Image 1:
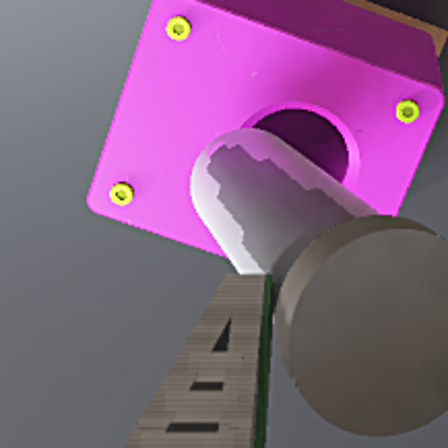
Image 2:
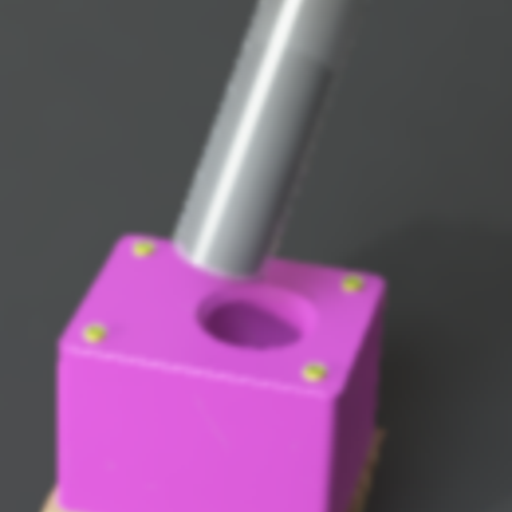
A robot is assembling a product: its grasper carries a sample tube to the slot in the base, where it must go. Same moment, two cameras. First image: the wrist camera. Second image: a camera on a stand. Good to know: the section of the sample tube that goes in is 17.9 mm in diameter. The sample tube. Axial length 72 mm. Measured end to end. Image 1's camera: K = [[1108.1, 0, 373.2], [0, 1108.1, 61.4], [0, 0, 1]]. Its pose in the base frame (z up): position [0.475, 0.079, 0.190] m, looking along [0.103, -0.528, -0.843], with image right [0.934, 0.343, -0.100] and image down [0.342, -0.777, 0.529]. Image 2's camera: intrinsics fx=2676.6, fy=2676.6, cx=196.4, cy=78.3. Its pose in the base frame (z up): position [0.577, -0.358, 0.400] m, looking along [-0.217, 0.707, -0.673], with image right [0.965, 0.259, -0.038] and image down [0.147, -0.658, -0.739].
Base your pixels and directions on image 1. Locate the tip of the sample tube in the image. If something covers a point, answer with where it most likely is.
[244, 181]
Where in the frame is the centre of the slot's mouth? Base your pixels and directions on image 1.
[294, 163]
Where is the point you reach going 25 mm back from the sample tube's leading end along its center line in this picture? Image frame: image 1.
[281, 218]
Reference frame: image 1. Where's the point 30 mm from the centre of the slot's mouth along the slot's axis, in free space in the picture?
[280, 241]
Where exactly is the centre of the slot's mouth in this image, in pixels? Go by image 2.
[256, 316]
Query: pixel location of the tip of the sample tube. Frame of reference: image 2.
[218, 263]
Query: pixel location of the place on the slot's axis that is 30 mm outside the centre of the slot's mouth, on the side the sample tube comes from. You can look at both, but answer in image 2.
[264, 171]
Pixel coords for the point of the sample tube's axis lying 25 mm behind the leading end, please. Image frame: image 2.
[264, 137]
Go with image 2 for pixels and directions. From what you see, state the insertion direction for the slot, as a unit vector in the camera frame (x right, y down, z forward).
[-0.04, 0.89, 0.45]
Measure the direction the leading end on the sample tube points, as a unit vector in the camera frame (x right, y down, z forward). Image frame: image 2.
[-0.33, 0.92, 0.23]
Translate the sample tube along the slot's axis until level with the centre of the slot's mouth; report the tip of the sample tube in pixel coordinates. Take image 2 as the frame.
[215, 314]
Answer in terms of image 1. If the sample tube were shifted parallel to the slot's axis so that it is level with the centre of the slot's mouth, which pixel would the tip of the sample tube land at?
[251, 156]
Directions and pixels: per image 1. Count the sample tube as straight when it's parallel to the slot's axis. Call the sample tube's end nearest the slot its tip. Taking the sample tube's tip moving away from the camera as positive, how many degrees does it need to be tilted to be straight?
-14.3°
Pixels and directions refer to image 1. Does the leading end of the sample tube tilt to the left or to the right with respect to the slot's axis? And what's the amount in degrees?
15.4 deg left
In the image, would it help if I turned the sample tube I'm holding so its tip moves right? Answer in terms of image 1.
Yes
